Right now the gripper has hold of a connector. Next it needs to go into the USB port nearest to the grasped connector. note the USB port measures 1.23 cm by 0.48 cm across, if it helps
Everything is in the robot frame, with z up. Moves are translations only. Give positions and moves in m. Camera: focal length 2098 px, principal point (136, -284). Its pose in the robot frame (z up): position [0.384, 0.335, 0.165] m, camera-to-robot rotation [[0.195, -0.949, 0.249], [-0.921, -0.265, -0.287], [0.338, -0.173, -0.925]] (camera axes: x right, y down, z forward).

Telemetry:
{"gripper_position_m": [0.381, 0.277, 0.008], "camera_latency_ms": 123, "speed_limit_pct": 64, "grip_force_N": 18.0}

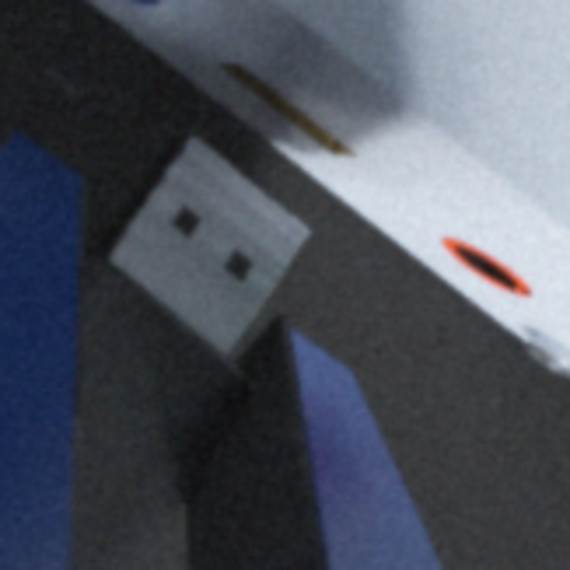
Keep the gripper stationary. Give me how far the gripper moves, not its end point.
[0.000, 0.000, 0.000]

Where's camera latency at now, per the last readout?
123 ms

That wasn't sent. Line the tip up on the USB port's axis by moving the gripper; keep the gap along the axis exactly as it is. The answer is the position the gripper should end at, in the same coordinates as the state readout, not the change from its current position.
[0.381, 0.277, 0.008]
